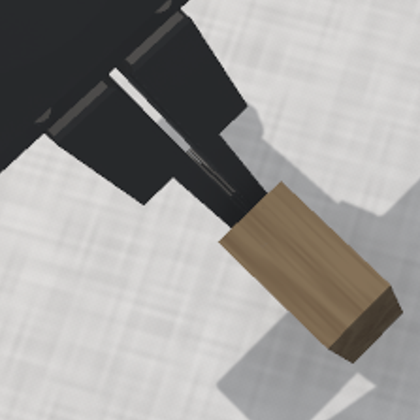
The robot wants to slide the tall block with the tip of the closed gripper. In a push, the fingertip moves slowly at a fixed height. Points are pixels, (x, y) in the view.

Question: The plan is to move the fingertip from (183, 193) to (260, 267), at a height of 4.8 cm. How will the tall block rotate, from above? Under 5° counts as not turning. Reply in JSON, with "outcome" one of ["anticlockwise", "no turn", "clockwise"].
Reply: {"outcome": "anticlockwise"}
